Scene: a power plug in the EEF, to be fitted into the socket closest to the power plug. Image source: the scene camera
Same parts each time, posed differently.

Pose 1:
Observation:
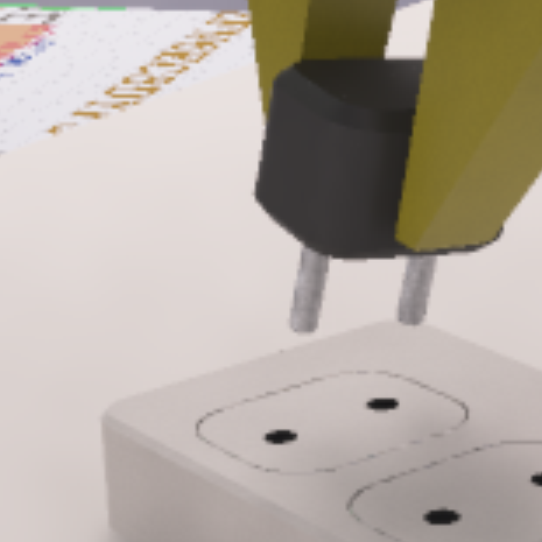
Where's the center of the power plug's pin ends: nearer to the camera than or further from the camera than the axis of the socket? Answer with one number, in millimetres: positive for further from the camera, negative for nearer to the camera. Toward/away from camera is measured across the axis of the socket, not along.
5

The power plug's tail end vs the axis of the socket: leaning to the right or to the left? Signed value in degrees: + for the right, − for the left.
12.3

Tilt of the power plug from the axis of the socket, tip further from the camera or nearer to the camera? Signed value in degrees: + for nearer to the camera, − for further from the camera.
-3.0

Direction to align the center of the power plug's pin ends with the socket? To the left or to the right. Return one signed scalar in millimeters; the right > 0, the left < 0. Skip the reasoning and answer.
-4

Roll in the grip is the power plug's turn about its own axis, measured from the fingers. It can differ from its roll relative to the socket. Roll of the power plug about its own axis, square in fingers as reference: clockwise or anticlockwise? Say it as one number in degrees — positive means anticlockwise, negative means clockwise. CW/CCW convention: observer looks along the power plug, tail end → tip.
-5.7
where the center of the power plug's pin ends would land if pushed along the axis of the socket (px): (359, 406)

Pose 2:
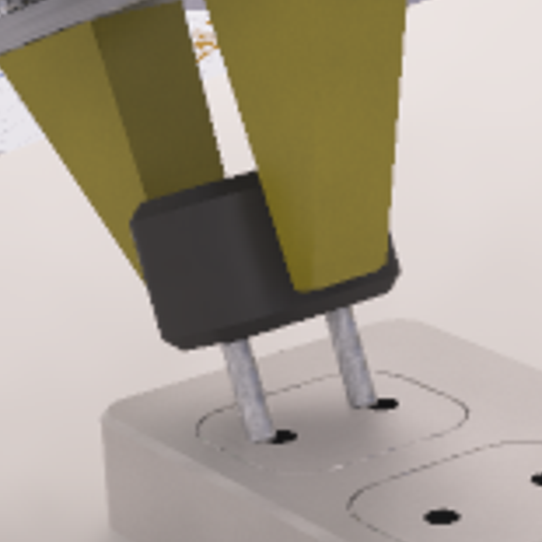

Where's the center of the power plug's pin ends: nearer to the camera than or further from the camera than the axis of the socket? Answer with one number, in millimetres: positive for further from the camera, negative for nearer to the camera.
-3

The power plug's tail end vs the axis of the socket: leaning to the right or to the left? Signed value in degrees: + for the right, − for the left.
-12.9

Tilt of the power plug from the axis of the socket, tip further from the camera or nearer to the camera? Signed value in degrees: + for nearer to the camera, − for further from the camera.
16.9

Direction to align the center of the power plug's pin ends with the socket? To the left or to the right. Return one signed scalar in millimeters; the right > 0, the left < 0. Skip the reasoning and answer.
3

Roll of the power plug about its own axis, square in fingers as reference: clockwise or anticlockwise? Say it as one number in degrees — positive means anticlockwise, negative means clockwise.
-5.8
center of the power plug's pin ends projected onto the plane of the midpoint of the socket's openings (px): (314, 428)
